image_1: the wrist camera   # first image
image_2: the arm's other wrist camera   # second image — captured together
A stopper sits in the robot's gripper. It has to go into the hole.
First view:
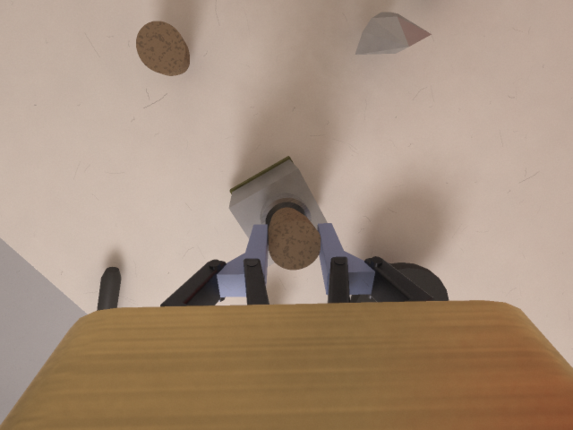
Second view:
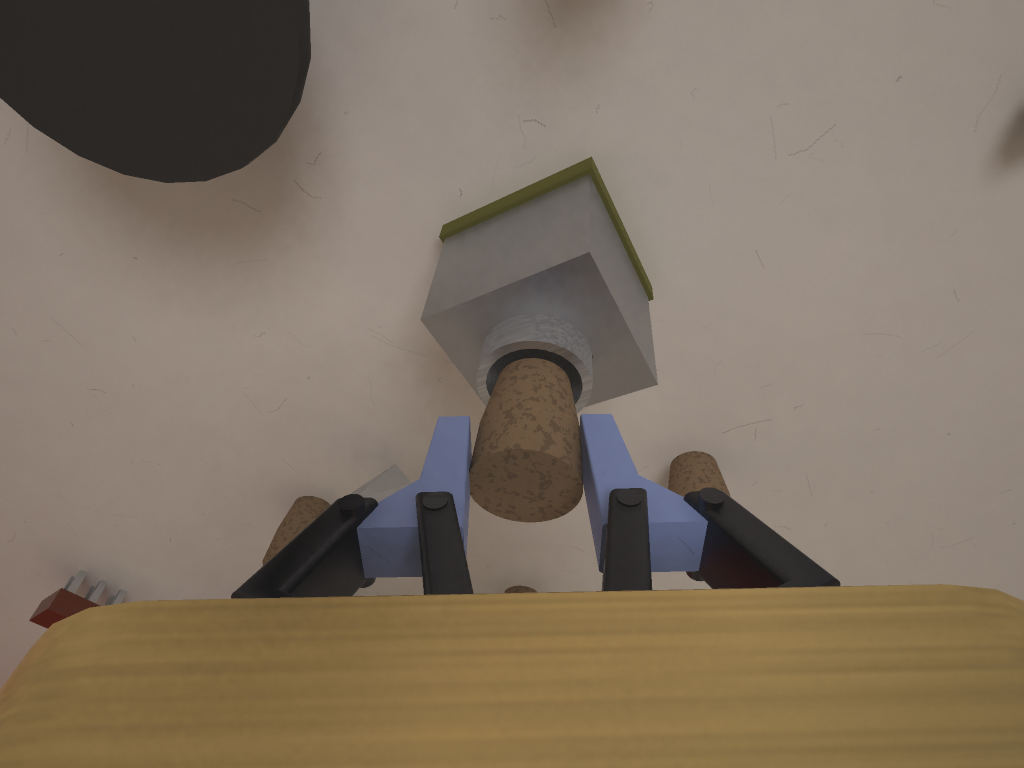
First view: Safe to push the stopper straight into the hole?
Yes. It's lined up and straight, so guide it straight in.
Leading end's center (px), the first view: (286, 222)
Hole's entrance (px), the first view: (286, 222)
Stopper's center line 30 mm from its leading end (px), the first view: (294, 244)
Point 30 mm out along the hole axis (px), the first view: (294, 243)
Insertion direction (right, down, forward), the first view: [-0.12, -0.29, 0.95]
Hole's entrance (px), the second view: (533, 385)
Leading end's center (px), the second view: (533, 385)
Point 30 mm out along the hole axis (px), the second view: (525, 480)
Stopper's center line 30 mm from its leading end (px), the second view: (525, 480)
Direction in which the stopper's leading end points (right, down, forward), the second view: [0.09, -0.68, 0.73]
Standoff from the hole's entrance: 0 mm
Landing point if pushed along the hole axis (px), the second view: (533, 385)
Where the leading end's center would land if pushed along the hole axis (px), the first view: (286, 222)
